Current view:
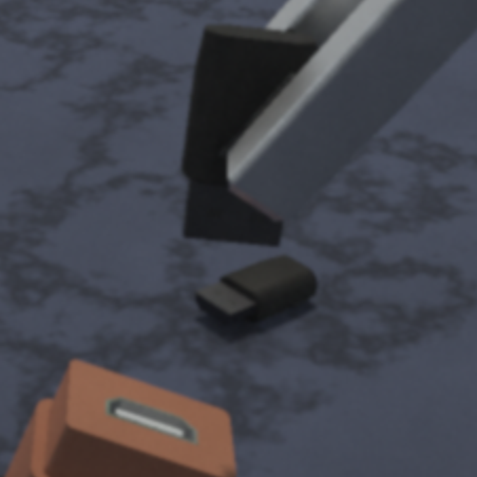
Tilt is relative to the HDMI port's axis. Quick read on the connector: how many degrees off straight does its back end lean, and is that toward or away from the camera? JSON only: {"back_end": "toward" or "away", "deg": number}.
{"back_end": "away", "deg": 4}
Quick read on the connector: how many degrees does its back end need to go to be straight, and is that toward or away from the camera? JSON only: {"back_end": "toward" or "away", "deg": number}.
{"back_end": "toward", "deg": 4}
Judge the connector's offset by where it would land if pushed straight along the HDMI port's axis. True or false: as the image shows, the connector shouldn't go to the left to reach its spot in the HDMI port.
True
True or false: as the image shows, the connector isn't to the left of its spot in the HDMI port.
False
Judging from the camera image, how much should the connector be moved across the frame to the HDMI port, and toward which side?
2 mm toward the right
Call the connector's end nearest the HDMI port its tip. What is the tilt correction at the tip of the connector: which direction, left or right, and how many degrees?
Left, 17°
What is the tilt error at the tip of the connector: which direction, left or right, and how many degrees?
Right, 17°
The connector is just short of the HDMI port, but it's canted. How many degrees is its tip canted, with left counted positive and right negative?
-17°
